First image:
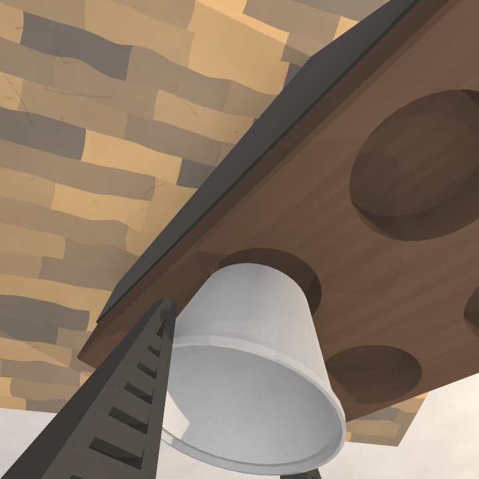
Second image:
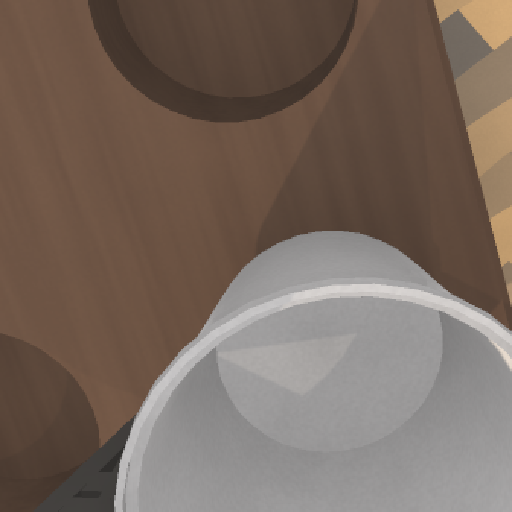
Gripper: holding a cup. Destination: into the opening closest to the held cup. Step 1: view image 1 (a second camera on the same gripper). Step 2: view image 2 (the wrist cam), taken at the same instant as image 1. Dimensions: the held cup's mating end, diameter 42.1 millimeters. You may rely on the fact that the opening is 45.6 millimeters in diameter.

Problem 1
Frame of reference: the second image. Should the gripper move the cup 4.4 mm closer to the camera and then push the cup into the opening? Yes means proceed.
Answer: No. That move goes the wrong way. Swing the cup's back end 4° left and 4° farther from the camera, pivoting on its leading end. Shift the cup 4.4 mm farther from the camera. Then slide it straight in.
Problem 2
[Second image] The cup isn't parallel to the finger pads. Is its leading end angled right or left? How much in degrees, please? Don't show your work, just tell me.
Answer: 9° left
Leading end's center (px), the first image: (253, 307)
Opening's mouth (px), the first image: (262, 295)
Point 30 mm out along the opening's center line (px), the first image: (260, 362)
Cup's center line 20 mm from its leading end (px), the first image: (244, 349)
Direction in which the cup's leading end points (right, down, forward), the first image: [0.19, -0.50, 0.84]
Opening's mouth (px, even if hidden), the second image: (332, 353)
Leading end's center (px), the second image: (330, 344)
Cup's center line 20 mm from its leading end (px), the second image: (339, 407)
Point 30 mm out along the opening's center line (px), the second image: (332, 466)
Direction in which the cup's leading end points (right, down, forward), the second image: [-0.05, -0.14, 0.99]
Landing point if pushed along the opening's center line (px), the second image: (330, 331)
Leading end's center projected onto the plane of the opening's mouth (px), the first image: (253, 299)
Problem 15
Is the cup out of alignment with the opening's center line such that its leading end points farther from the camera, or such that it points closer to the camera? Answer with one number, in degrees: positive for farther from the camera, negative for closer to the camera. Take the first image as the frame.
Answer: 2
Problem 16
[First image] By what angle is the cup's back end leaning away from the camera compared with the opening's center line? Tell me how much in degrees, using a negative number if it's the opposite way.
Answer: -2
